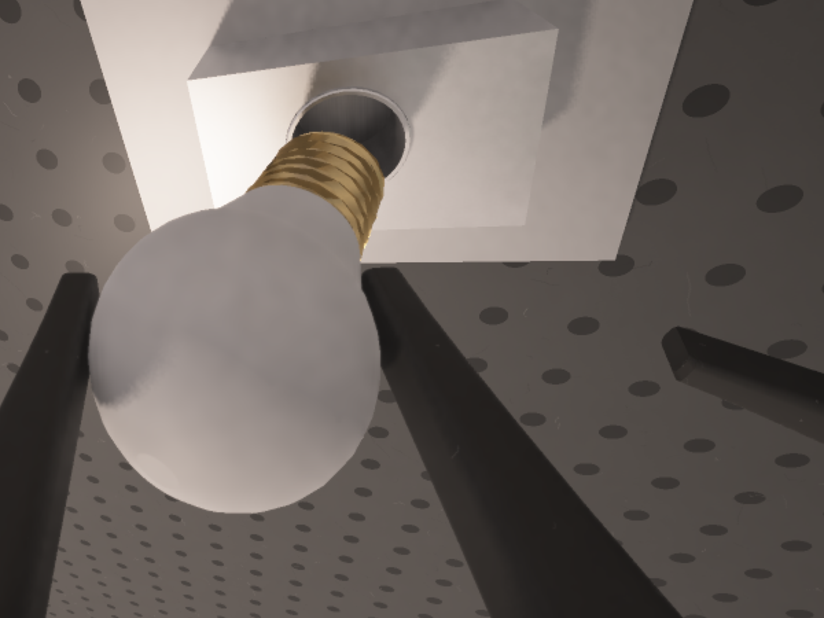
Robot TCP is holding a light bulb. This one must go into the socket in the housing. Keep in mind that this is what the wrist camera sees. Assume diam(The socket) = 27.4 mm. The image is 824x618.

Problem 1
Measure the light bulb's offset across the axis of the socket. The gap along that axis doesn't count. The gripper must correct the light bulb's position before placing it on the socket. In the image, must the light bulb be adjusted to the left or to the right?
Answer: To the right
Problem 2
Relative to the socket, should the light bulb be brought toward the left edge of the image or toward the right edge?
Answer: It should be brought toward the right edge.
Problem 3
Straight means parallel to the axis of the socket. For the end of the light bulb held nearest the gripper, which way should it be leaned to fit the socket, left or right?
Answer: right
